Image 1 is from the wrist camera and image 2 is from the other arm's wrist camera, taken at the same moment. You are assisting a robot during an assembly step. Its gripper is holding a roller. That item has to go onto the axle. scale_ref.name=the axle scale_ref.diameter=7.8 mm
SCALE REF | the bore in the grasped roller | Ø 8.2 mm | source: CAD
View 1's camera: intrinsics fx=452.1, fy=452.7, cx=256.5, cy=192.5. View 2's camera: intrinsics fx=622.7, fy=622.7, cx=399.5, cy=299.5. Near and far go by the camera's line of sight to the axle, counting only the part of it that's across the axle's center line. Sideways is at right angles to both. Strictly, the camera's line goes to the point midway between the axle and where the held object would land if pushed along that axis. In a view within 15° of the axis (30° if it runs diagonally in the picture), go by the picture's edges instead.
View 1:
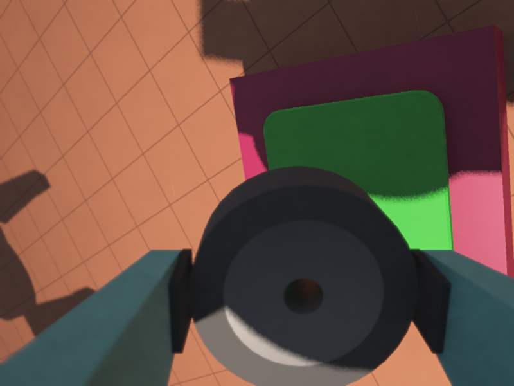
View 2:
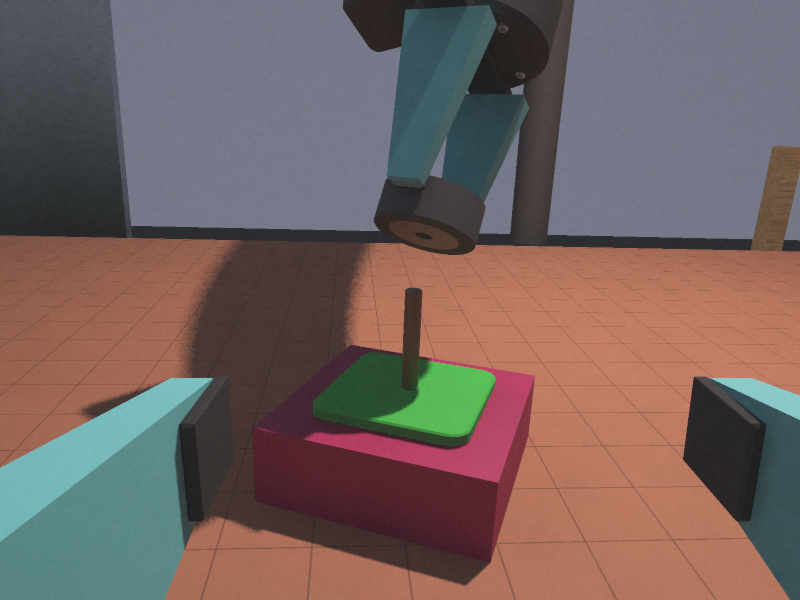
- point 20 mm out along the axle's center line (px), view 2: (415, 245)
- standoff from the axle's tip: 22.3 mm
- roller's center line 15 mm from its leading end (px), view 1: (301, 287)
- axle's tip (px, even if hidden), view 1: (296, 231)
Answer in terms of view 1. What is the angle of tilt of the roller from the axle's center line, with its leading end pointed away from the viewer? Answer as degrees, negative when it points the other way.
25
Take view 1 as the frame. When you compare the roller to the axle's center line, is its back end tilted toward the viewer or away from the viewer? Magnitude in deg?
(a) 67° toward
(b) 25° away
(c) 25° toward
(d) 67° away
c
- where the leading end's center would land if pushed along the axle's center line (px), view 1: (330, 231)
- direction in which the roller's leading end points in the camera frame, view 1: [0.00, -0.26, 0.97]
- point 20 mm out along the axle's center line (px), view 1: (262, 254)
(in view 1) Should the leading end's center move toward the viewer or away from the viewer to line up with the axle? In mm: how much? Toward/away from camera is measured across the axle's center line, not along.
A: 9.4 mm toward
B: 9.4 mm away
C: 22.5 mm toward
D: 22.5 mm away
B
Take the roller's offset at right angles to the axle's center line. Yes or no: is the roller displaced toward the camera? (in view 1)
Yes
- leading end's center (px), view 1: (295, 259)
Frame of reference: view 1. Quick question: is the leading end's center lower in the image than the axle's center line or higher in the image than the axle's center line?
lower
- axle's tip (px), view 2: (413, 289)
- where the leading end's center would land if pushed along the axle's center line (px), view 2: (421, 283)
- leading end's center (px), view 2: (423, 236)
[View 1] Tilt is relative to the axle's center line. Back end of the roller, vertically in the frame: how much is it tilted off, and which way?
20°, down
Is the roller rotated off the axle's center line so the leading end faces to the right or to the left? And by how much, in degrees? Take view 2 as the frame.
left, 13°
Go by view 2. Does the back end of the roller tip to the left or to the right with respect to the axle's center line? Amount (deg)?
right, 13°
